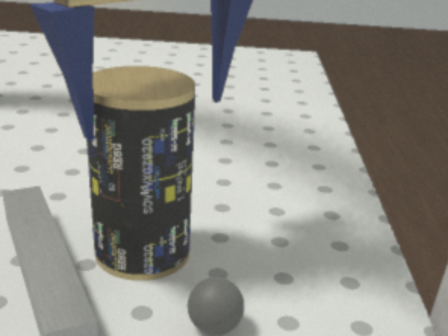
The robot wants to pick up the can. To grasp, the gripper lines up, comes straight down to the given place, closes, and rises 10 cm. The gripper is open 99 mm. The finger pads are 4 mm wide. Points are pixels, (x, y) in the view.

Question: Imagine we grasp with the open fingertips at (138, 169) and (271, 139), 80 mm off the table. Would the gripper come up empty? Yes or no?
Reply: Yes
